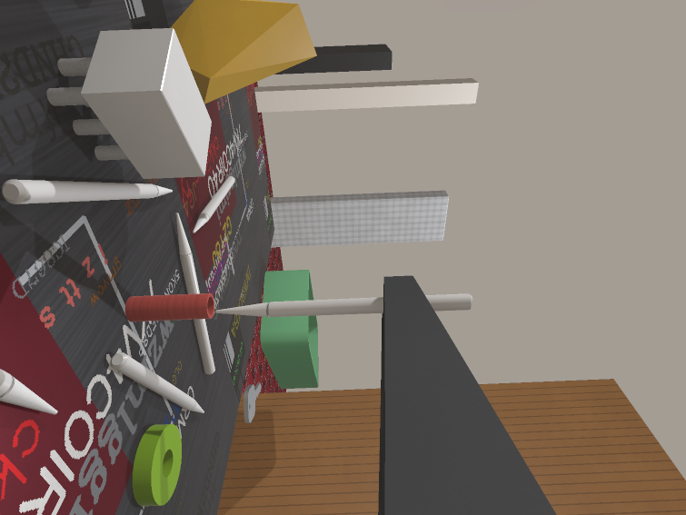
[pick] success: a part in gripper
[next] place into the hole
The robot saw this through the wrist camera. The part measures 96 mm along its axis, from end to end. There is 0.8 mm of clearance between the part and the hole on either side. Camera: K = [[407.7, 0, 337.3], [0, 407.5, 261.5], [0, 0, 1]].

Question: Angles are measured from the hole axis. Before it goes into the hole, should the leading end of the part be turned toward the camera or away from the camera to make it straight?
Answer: toward
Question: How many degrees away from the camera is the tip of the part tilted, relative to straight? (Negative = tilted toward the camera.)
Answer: 7°
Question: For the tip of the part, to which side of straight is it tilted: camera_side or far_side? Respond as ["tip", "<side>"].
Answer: ["tip", "far_side"]
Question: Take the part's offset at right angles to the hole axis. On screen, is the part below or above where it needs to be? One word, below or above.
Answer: below
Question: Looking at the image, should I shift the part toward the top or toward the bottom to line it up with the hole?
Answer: Shift it toward the top of the image.
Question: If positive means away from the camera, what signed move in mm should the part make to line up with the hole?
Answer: -3 mm
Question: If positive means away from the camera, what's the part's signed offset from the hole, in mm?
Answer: +3 mm
